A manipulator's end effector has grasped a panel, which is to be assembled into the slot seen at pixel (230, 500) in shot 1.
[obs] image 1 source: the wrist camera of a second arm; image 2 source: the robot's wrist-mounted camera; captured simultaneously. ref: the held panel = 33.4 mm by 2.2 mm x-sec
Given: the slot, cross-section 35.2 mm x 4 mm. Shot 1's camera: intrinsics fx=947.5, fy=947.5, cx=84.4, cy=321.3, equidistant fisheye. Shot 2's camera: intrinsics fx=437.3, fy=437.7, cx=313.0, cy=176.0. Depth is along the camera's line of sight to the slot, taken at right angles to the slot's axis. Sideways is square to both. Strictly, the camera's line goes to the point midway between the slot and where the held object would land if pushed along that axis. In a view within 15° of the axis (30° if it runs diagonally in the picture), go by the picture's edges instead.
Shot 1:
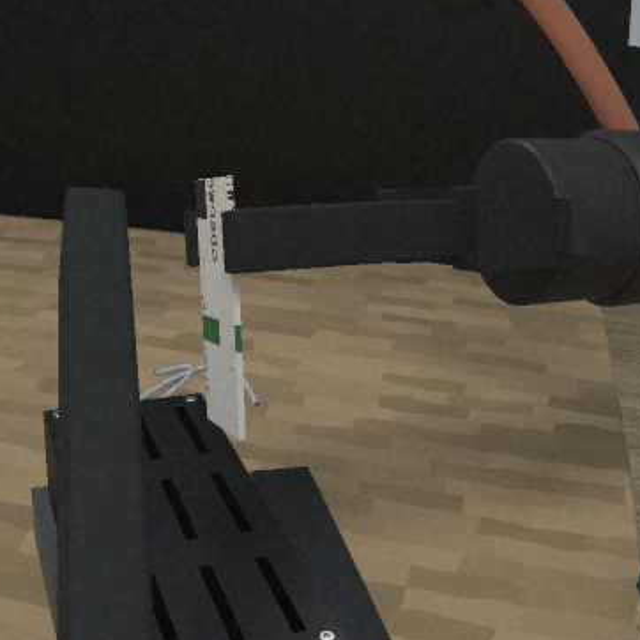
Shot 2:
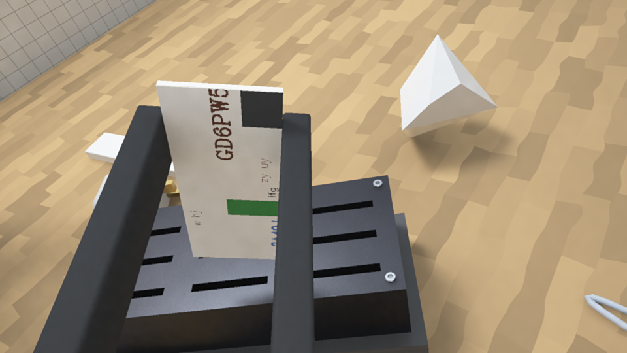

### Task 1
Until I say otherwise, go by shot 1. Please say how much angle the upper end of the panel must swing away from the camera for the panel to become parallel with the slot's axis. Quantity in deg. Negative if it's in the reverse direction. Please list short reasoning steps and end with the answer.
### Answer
If it were straight, the panel would be seen about 60° from end-on
It's seen about 76° from end-on
Its upper end leans 76 - 60 = 16° further from the camera, so its tip points nearer to the camera
Final answer: -16

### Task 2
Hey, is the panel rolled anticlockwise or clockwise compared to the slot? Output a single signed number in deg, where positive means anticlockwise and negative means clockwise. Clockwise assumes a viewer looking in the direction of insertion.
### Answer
1

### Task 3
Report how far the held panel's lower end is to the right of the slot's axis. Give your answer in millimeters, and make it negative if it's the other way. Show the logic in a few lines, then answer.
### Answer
Tip at [225, 428], slot at [230, 500]
Gap along the axis ≈ 21.1 mm
Pushed straight in, it lands at [223, 483]
Its miss has a component of 7.6 px to the left
Scale that way ≈ 3.0 px/mm
Offset = 7.6 / 3.0 = 2.5 mm
Final answer: -2.5

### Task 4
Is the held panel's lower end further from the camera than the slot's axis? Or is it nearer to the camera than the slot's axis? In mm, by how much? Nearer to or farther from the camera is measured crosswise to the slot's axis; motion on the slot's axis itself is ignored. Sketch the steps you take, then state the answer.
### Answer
Shot 1: tip at [225, 428], slot at [230, 500]
Shot 2: tip at [236, 255], slot at [229, 284]
Let g be the gap along the axis, d the offset away from shot 1's camera, and s the offset to the right in shot 1
s ≈ -2.5 mm
In shot 1 it looks 23.4 mm out along the axis: 0.83 g + 0.56 d = 23.4
In shot 2 it looks 7.5 mm out along the axis: 0.62 g - 0.64 d - 0.46 s = 7.5
Solving: g = 21.1 mm, d = 10.5 mm
Final answer: 10.5 mm further

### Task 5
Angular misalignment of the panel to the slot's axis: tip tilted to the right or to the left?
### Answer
right

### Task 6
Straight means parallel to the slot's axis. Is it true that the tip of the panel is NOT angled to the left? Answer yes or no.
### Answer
yes

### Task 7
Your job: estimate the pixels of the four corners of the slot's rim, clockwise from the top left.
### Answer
[209, 473], [220, 472], [252, 530], [240, 532]

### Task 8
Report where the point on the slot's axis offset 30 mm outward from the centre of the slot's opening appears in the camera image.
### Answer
[233, 421]

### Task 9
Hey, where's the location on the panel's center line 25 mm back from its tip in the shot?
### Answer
[222, 353]

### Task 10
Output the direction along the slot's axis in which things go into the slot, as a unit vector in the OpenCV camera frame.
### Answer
[0.04, 0.92, 0.40]

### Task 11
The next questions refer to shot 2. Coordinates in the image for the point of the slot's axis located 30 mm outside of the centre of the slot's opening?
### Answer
[202, 244]

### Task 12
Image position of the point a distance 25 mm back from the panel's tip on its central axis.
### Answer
[232, 217]

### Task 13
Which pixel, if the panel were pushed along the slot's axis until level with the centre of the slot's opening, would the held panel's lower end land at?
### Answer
[252, 283]

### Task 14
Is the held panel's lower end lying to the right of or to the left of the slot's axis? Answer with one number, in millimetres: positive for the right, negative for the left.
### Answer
8.4
